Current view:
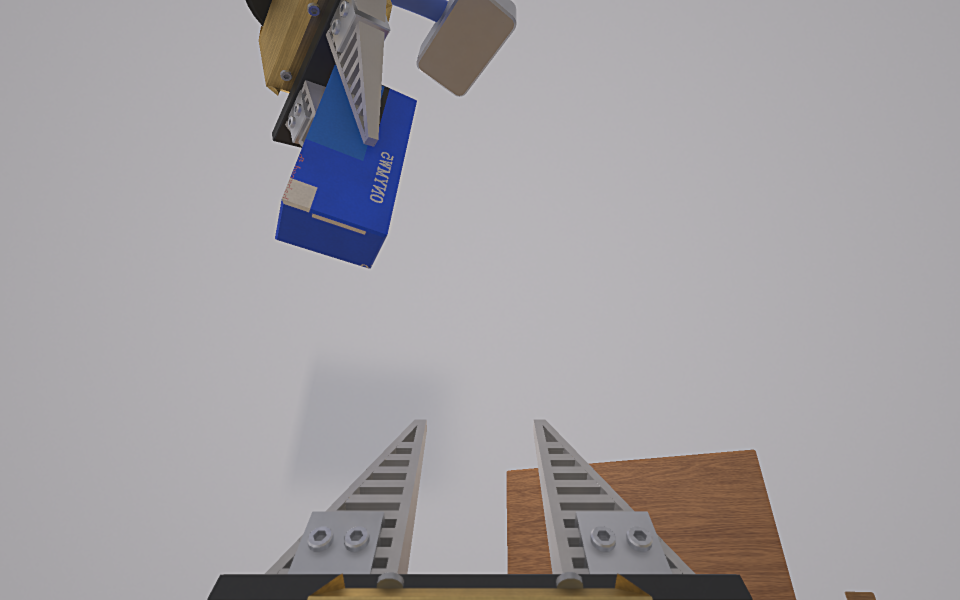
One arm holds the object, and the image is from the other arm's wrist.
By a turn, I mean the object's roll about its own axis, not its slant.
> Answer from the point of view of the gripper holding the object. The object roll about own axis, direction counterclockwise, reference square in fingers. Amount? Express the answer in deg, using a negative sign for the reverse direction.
-10.5

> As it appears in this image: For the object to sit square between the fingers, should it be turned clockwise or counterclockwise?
clockwise

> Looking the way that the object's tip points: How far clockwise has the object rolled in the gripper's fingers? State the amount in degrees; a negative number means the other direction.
10.5
